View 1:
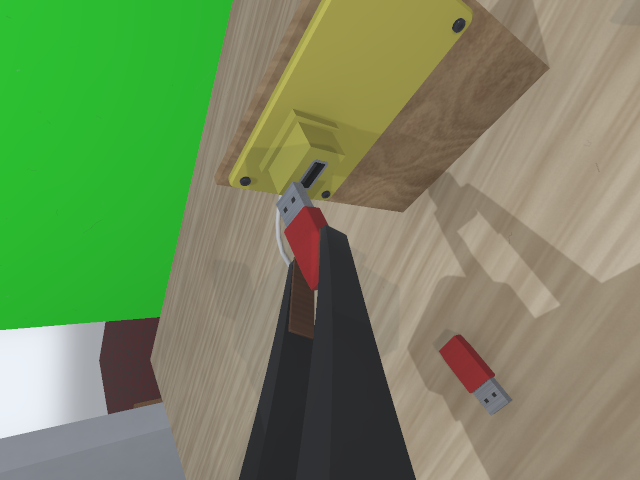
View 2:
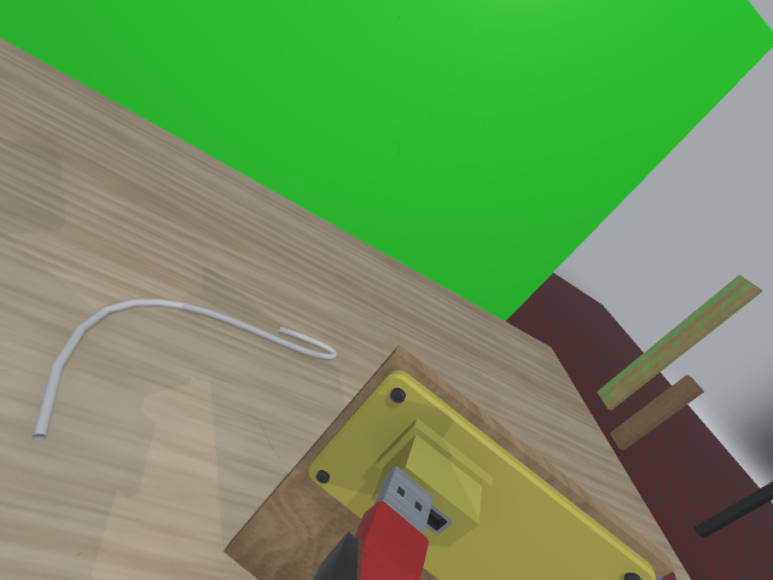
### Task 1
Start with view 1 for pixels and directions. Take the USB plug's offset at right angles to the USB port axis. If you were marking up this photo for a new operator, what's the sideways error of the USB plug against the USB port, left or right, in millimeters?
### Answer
Left, 10 mm
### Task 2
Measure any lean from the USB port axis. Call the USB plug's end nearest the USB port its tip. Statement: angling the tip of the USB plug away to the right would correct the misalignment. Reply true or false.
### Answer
true
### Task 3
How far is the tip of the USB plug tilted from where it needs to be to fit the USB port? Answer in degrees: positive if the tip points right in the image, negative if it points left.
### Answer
-2°
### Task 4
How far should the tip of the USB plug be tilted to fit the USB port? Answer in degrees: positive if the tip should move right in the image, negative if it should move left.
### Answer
+2°
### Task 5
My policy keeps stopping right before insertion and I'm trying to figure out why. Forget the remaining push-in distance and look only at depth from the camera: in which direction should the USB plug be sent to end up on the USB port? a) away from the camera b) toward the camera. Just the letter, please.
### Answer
b
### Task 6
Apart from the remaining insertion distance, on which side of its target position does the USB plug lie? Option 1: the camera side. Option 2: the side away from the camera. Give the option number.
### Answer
2
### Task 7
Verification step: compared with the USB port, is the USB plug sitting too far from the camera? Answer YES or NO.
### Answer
YES
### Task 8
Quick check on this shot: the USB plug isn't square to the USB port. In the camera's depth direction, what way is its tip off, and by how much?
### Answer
Toward the camera, 2°
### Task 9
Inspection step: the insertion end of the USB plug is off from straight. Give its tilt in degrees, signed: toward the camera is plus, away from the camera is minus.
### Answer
2°
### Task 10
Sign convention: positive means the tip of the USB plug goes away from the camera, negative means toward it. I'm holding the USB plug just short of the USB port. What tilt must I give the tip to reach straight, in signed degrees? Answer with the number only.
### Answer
2
